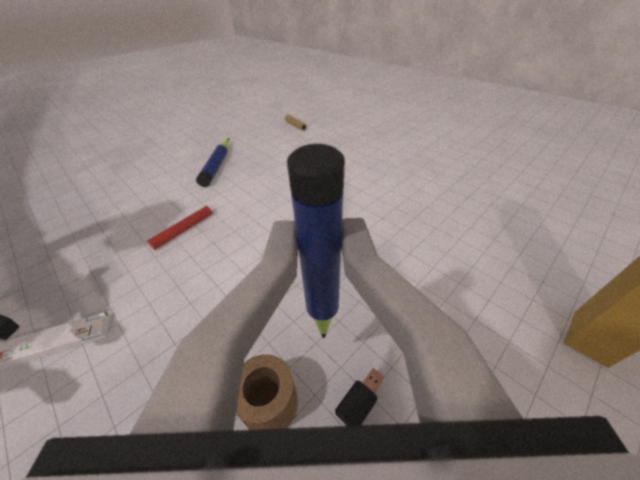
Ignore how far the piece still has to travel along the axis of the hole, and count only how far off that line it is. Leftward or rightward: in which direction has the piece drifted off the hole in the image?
Rightward

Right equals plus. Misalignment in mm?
37.7 mm

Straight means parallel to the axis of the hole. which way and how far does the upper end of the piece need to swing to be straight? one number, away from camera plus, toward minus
+2°

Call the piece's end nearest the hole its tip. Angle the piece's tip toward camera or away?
toward

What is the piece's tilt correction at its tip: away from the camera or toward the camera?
The tip needs 2° toward the camera.

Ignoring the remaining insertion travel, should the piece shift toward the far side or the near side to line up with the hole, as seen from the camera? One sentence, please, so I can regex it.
It should shift toward the near side.
